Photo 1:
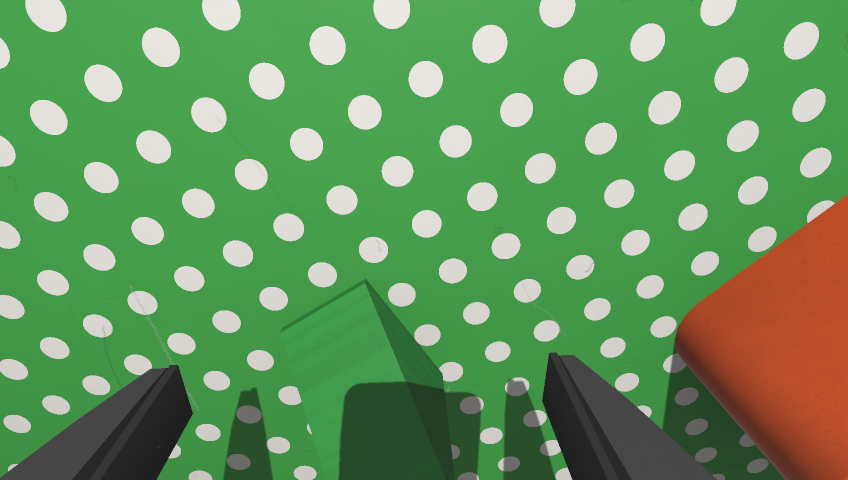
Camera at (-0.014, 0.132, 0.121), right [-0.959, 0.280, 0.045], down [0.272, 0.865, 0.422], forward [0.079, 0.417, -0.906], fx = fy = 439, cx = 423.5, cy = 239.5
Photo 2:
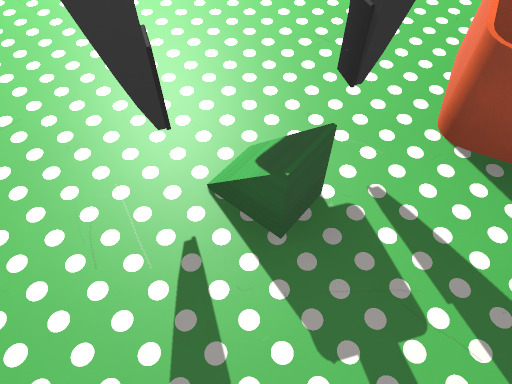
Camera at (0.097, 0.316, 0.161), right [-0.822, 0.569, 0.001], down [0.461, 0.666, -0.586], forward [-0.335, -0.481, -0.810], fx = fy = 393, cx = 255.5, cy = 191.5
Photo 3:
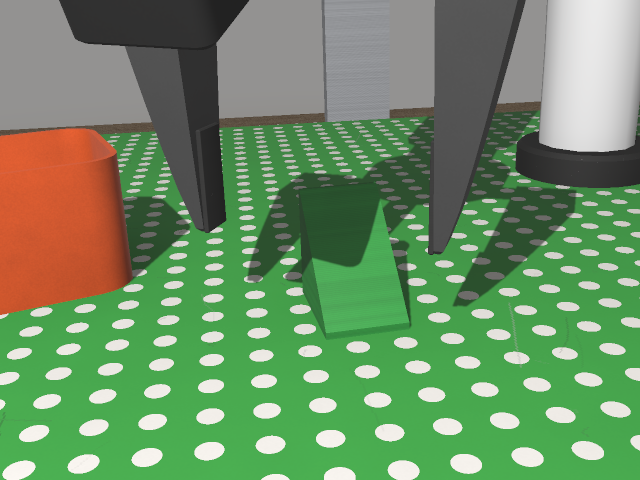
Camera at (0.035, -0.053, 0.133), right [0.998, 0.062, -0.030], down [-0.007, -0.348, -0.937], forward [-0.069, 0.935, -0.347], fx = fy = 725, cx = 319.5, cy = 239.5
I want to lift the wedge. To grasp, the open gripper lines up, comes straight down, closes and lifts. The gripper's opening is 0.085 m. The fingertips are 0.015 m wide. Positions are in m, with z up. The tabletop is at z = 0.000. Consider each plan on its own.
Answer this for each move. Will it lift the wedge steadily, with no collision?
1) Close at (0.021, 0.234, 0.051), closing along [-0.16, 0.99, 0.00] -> No.
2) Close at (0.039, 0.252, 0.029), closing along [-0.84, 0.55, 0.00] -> No.
